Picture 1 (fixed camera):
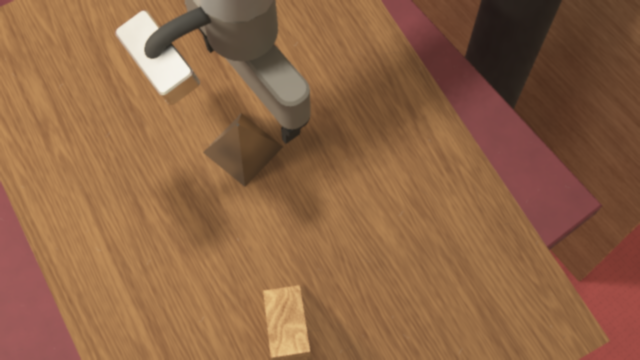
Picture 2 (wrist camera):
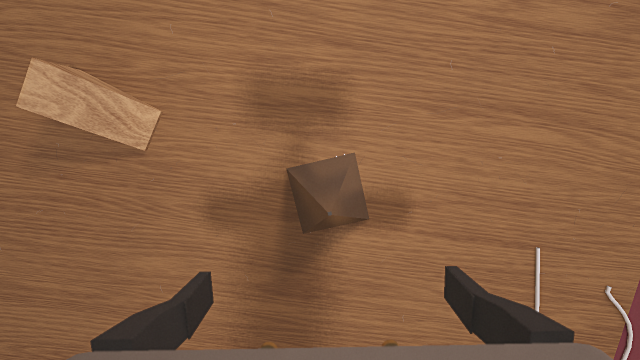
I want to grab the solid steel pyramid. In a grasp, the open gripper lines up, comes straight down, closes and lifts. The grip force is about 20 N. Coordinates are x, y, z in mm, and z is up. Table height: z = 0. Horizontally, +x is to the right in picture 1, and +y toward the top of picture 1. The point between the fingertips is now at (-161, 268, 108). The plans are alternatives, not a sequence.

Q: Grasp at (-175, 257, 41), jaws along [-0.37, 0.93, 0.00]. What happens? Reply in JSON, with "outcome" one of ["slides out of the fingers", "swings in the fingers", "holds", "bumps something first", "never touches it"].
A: {"outcome": "slides out of the fingers"}

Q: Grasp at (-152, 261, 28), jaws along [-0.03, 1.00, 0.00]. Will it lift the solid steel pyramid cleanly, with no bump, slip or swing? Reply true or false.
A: false

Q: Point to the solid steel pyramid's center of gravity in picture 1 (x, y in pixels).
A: (241, 143)

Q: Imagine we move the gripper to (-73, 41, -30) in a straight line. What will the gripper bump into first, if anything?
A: The table

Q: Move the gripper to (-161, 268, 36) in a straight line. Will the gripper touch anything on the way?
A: No.

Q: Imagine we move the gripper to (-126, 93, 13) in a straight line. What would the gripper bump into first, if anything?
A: Nothing
